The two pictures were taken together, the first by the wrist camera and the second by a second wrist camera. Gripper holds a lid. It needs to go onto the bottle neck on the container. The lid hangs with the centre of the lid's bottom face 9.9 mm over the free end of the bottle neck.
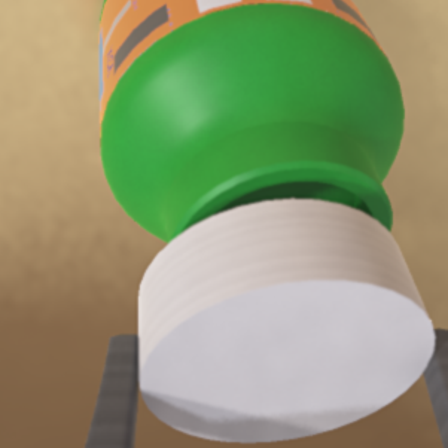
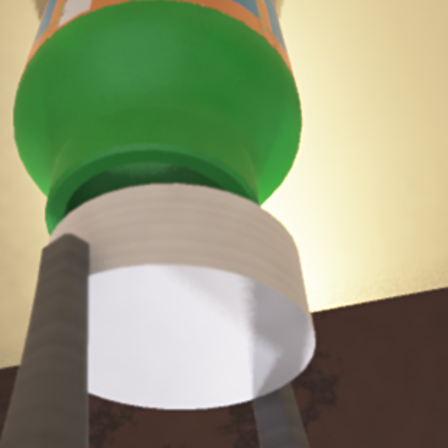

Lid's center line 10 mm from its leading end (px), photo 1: (280, 334)
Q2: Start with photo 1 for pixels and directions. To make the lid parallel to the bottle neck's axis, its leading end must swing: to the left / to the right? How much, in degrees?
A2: 1.4 deg left
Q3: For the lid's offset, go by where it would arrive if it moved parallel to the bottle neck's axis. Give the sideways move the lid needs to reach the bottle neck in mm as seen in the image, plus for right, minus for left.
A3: +4.9 mm
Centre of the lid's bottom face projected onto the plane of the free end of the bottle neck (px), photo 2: (171, 235)
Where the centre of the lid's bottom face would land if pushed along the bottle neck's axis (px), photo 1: (262, 256)
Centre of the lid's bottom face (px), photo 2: (171, 269)
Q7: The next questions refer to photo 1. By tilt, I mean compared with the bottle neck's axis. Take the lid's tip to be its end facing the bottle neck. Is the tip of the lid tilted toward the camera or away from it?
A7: away
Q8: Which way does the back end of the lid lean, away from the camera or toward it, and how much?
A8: Toward the camera, 2.3 degrees.
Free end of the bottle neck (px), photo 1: (283, 248)
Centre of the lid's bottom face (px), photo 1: (271, 293)
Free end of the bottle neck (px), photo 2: (151, 228)
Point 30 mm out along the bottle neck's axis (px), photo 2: (147, 346)
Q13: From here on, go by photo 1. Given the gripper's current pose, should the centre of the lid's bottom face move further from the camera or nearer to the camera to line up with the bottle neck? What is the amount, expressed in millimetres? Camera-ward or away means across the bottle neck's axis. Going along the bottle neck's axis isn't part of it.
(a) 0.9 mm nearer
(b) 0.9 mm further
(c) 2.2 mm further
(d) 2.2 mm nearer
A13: a
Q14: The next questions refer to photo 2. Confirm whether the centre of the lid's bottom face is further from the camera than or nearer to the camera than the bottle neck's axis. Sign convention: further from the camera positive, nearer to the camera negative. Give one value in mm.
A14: 2.0
